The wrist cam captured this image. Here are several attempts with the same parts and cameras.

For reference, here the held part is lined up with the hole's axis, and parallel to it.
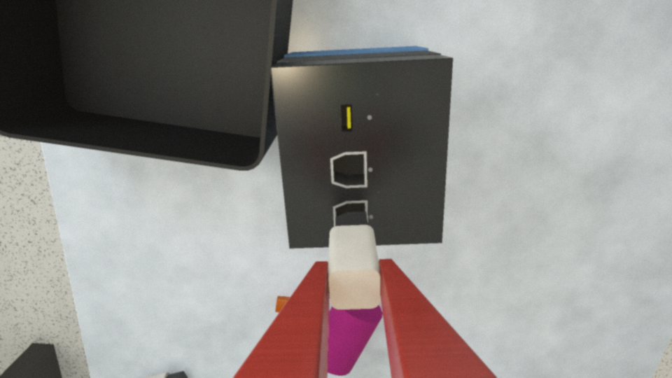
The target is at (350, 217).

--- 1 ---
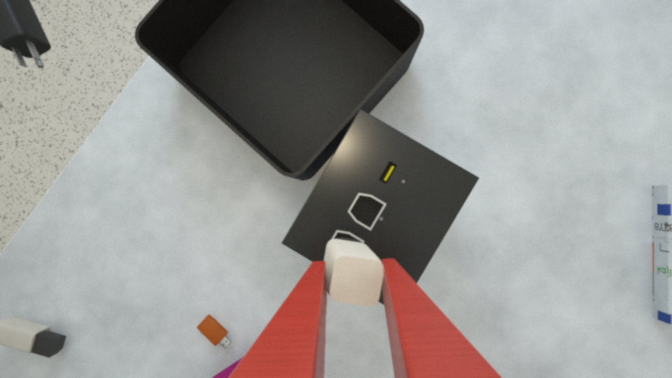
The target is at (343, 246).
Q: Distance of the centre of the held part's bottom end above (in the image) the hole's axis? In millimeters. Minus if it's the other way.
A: 2.0
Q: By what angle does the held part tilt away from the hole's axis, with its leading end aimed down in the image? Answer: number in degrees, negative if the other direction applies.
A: -3
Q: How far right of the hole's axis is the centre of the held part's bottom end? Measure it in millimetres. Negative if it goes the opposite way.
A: -0.4
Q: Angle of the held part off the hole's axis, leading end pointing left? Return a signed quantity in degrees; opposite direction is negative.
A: 8
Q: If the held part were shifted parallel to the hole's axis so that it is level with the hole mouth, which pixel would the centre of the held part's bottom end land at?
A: (343, 243)
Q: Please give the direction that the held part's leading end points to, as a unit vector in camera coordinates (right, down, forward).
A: [-0.10, -0.04, 0.99]

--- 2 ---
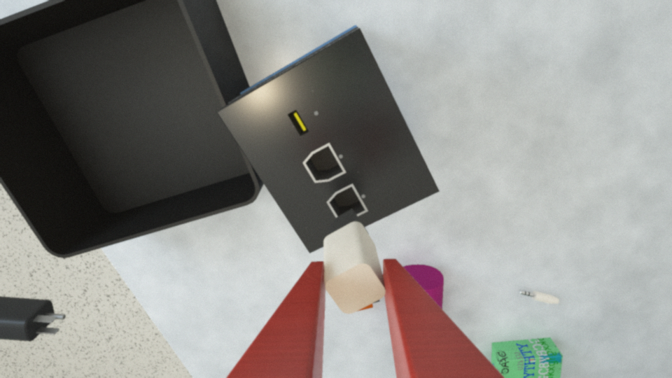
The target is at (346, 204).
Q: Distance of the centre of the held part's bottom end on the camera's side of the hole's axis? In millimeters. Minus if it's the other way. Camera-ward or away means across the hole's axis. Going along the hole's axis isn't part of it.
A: -1.7
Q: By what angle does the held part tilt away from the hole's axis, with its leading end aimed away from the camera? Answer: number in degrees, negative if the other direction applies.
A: 1
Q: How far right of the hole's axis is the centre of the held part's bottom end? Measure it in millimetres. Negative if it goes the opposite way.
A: 0.2
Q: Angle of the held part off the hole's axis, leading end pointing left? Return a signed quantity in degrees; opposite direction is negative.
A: 2
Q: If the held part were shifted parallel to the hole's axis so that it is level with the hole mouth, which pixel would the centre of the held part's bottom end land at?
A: (346, 207)
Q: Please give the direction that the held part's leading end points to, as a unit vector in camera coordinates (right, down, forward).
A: [-0.03, -0.35, 0.94]

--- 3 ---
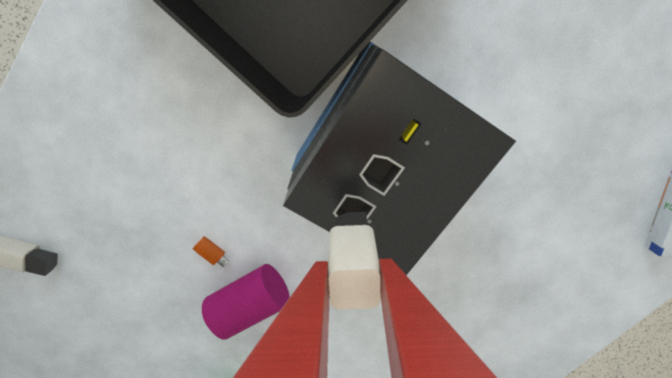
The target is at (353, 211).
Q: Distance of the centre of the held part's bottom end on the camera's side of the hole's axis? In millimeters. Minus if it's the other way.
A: 0.4
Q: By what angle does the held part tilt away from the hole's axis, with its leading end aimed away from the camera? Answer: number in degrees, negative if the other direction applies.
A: 0
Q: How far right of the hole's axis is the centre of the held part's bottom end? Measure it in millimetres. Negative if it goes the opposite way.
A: -1.7
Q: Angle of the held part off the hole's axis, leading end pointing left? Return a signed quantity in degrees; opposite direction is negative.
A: 0
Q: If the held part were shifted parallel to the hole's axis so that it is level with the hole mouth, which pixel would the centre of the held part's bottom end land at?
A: (349, 211)
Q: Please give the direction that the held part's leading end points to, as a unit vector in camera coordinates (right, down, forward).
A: [0.01, -0.37, 0.93]

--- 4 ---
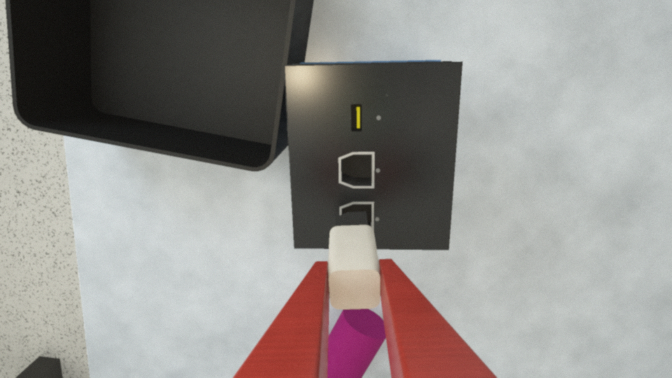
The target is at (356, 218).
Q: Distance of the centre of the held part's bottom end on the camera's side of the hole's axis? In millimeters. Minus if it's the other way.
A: -0.4
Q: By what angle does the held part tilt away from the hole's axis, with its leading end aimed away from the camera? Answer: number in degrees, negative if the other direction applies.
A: -4
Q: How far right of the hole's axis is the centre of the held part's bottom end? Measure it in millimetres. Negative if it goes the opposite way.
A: -2.5
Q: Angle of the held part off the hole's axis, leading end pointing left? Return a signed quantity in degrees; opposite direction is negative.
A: 3
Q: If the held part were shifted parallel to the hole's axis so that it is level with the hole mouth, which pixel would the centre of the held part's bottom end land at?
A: (351, 219)
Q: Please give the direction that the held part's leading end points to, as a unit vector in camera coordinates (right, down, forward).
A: [0.01, -0.37, 0.93]

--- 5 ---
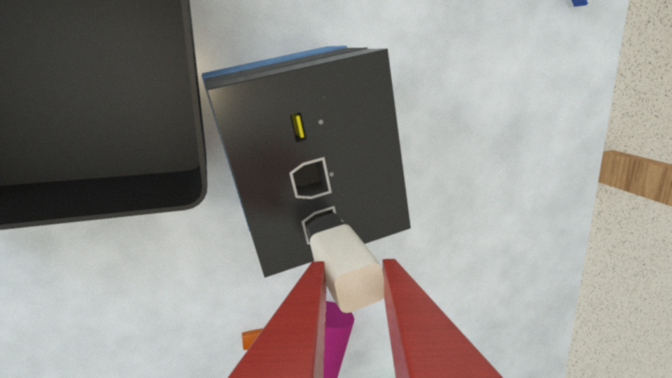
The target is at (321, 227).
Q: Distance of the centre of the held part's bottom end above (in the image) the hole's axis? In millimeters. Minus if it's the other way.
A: -0.1
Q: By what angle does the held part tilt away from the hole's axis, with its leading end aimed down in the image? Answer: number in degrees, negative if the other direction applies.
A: 0
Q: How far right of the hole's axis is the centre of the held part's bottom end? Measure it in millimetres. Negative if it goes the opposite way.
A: -0.1
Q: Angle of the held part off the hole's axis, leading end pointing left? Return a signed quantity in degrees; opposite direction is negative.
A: 0
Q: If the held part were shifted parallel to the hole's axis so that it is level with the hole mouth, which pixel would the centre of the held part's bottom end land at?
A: (321, 227)
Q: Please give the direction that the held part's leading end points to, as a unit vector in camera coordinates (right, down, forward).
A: [-0.30, -0.32, 0.90]

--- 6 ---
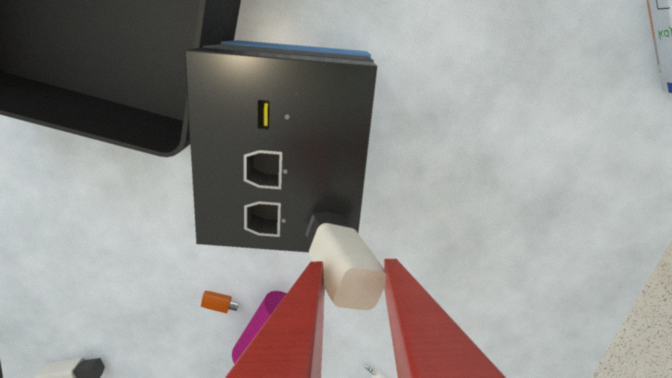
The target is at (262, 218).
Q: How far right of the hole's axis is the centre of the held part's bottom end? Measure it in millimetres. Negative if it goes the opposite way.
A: 28.7
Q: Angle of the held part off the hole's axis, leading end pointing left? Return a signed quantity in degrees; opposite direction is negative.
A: 18
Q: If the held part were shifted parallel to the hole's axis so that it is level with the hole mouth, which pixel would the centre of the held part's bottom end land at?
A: (323, 223)
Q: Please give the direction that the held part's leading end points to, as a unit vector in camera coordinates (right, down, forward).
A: [-0.31, -0.38, 0.87]

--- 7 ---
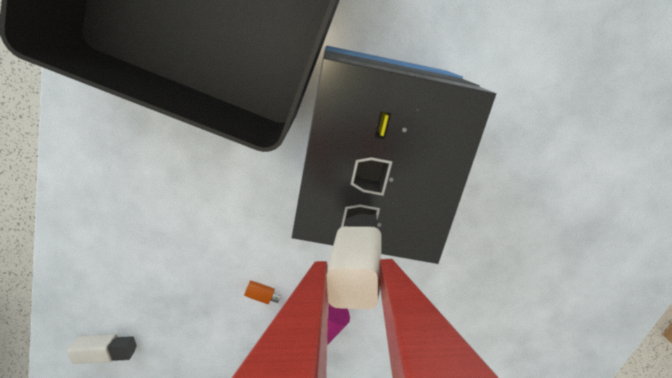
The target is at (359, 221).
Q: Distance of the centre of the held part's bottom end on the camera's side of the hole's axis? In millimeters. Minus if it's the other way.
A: 1.6
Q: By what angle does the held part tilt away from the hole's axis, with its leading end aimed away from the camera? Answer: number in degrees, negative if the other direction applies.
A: 2
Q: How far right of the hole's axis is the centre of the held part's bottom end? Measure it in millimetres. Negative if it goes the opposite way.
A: 0.7
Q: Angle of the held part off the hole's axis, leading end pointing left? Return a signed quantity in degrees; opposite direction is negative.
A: -7
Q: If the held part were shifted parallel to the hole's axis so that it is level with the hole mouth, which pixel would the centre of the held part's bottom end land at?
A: (360, 218)
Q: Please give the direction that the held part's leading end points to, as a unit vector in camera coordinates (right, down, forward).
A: [0.13, -0.34, 0.93]
